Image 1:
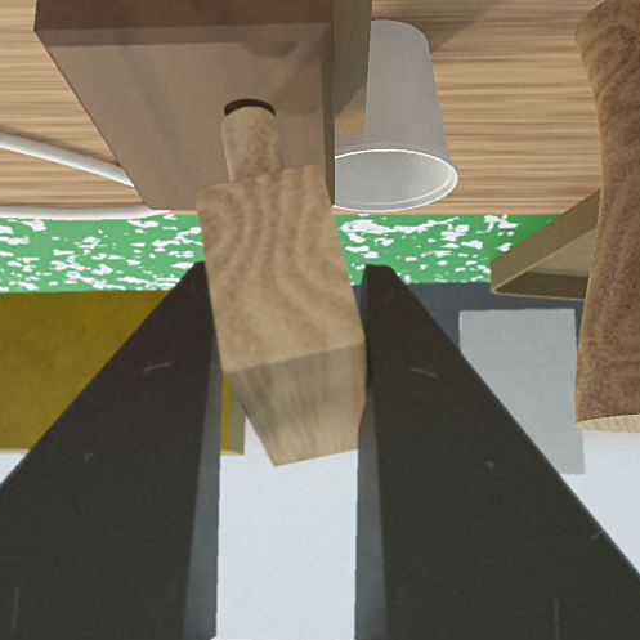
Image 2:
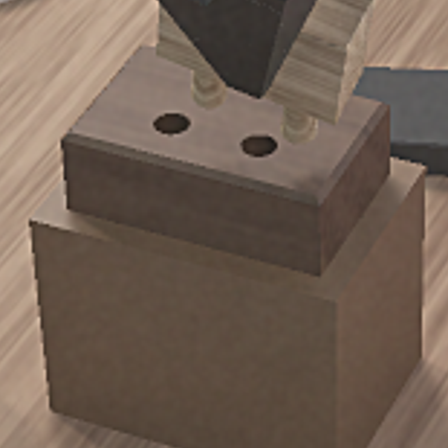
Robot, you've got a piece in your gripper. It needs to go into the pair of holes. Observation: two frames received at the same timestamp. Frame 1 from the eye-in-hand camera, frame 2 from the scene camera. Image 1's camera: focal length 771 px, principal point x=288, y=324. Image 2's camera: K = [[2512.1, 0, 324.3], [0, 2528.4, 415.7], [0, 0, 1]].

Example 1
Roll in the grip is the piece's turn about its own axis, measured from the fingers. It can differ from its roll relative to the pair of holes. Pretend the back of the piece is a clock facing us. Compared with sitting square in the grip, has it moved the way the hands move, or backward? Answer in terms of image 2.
It has moved backward, 7°.
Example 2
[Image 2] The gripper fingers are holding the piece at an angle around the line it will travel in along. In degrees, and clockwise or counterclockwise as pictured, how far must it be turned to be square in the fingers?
7 degrees, clockwise
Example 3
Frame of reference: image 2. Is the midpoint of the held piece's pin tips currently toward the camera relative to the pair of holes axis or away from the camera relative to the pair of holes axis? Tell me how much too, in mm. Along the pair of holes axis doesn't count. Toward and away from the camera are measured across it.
toward, 6 mm
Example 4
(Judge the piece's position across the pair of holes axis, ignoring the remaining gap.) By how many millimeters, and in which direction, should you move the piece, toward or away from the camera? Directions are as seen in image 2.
6 mm away from the camera
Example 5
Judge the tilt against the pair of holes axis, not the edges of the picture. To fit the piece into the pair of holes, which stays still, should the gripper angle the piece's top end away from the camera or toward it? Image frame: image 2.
Angle the top end 17 degrees away from the camera.
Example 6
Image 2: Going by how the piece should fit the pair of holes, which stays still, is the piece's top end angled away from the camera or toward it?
The top end is angled 17 degrees toward the camera.
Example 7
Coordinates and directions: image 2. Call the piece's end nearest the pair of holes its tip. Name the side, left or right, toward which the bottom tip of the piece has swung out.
left
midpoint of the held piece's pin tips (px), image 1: x=258, y=168
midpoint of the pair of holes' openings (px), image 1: x=256, y=142
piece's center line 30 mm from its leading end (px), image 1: x=295, y=346
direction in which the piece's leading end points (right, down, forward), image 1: [-0.18, -0.88, 0.44]
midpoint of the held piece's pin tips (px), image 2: x=253, y=114
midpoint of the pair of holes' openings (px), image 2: x=215, y=134
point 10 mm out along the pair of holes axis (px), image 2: x=213, y=95
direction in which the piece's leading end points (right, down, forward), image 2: [-0.10, 0.52, 0.85]
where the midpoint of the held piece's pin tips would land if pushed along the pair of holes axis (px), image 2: x=254, y=149
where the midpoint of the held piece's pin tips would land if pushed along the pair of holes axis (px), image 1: x=260, y=112
